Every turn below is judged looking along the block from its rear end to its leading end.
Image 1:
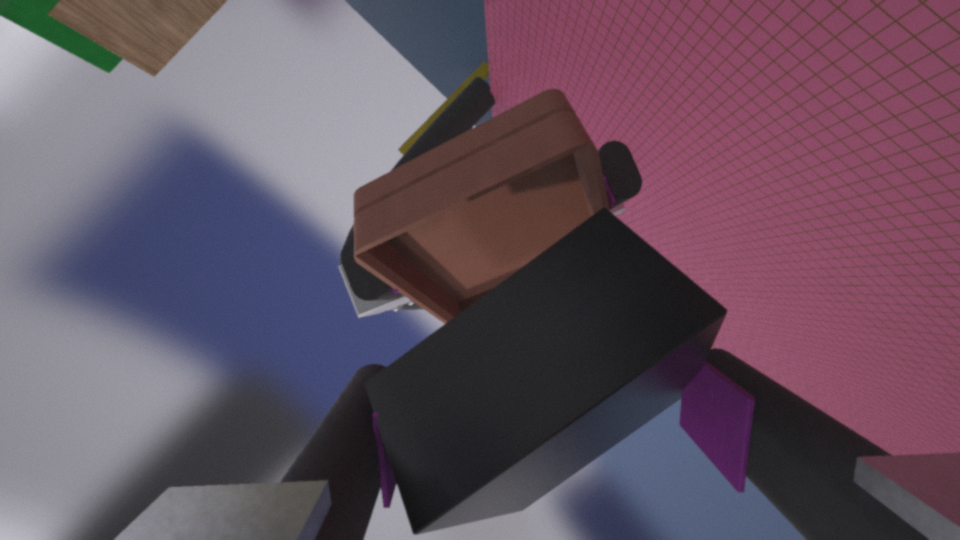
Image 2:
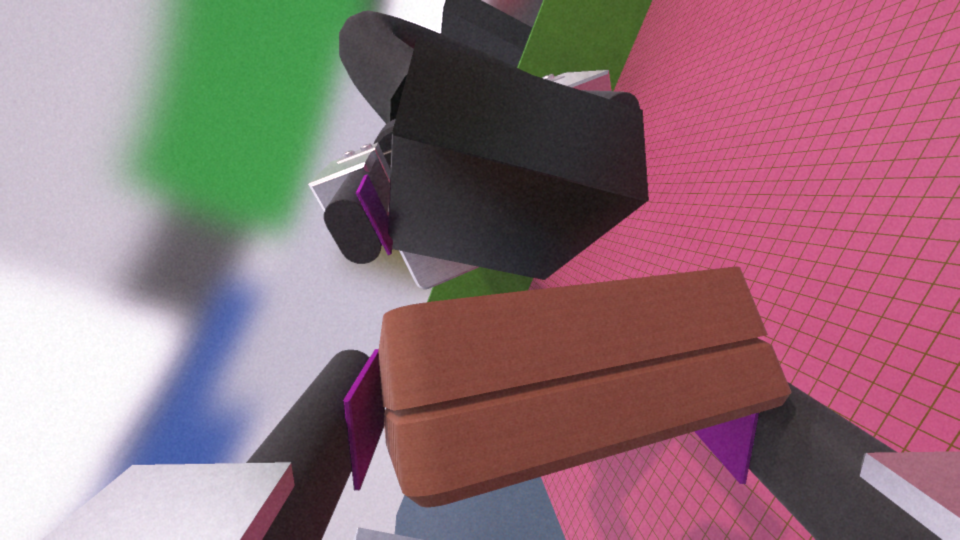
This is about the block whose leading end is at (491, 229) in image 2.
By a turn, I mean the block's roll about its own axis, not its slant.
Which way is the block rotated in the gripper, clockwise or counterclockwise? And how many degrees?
Counterclockwise, 23°
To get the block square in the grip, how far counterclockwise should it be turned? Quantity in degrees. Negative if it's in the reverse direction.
-23
